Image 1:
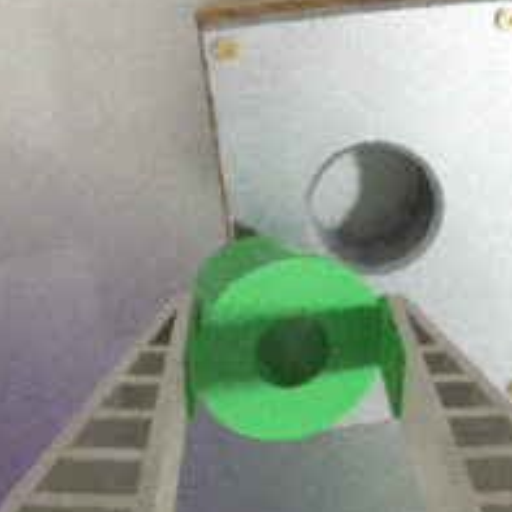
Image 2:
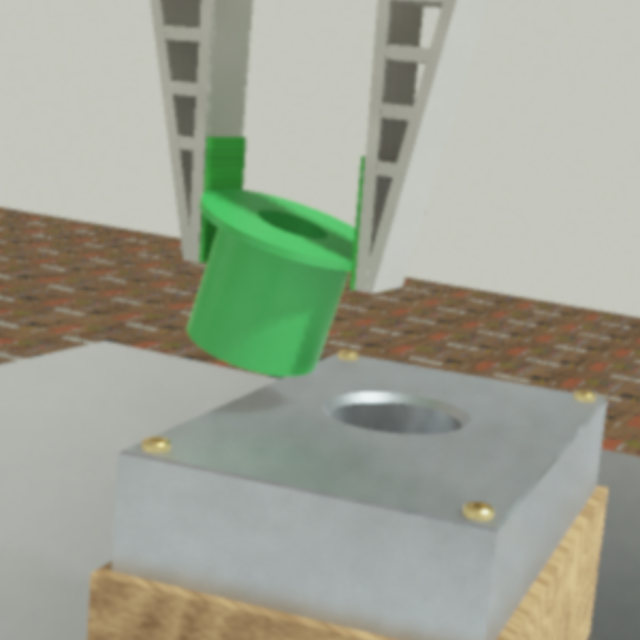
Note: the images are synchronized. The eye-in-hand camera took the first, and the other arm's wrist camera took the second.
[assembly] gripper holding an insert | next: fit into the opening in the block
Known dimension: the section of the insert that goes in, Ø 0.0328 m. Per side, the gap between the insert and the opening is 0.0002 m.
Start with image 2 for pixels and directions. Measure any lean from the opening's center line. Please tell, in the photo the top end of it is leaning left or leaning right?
right
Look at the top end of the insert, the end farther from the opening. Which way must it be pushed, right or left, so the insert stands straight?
Left
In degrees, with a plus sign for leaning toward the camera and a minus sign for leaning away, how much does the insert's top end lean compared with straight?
+8°
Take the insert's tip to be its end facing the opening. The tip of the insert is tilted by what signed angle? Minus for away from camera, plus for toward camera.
-8°
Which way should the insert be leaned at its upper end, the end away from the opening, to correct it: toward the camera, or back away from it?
Back away from it
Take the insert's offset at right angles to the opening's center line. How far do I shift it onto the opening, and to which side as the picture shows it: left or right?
36.8 mm to the right
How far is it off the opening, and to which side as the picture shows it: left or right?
36.8 mm to the left
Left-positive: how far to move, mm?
-36.8 mm
